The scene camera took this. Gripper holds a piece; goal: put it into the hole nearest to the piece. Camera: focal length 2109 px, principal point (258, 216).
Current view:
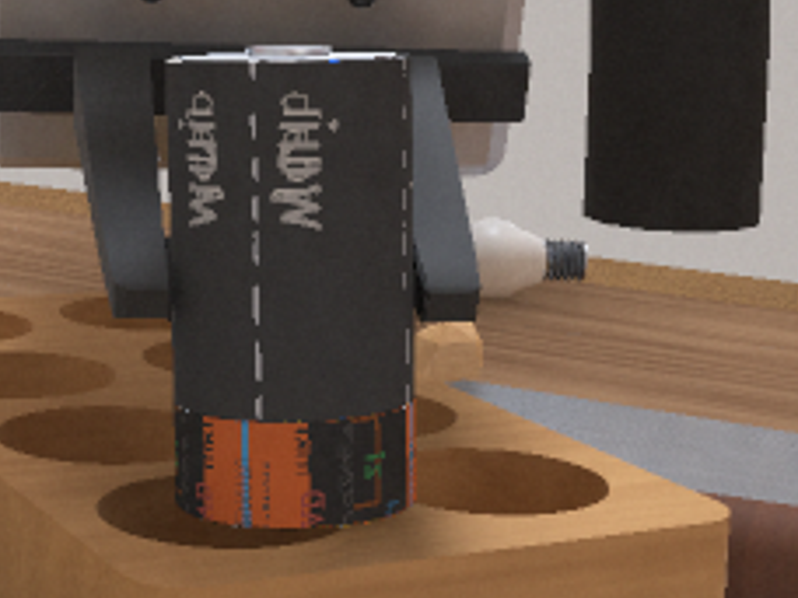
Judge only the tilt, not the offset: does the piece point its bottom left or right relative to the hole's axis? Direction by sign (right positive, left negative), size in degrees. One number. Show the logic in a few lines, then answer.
Bottom at (295, 500)
50 mm back along its center line: (290, 137)
If it were straight, that would be at (308, 139)
The difference has a component of 18.6 px left
At about 7.44 px/mm, that's 18.6 / 7.44 = 2.5 mm
Its top leans asin(2.5 / 50) = 3° that way, so its bottom points right
Answer: 3

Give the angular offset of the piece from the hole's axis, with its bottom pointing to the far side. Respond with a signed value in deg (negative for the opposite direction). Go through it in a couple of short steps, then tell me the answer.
If it were straight, the piece would be seen about 74° from end-on
It's seen about 76° from end-on
Its top leans 76 - 74 = 2° to the far side, so its bottom points to the near side
Answer: -2

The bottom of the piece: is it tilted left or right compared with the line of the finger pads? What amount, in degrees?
right, 3°

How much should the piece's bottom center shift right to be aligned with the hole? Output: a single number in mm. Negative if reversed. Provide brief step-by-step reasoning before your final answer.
Bottom at (295, 500), hole at (224, 508)
Gap along the axis ≈ 1.2 mm
Pushed straight in, it lands at (295, 508)
Its miss has a component of 70.9 px right
Scale that way ≈ 7.29 px/mm
Offset = 70.9 / 7.29 = 9.7 mm
Answer: -9.7
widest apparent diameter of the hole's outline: 256 px
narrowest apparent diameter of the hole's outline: 74 px
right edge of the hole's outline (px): (352, 513)
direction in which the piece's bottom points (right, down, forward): [0.02, 0.99, 0.11]
